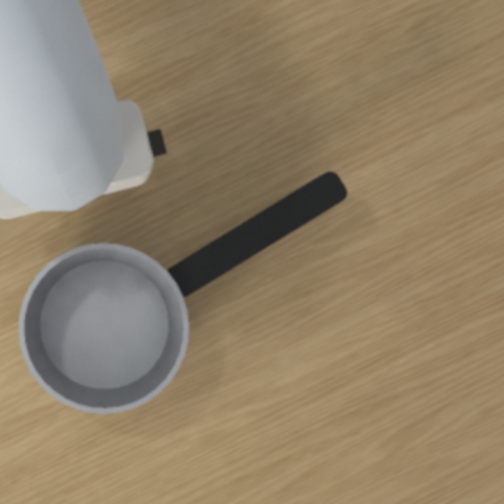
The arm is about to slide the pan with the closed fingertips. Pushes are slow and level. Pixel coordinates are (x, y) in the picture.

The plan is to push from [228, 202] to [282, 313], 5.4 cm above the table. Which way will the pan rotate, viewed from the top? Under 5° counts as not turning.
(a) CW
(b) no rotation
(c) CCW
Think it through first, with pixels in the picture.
In the picture, it goes mostly down.
The center of mass is at [115, 318].
The push's line passes right of the center of mass.
Pushing down, right of the center of mass, turns it clockwise.
Answer: a
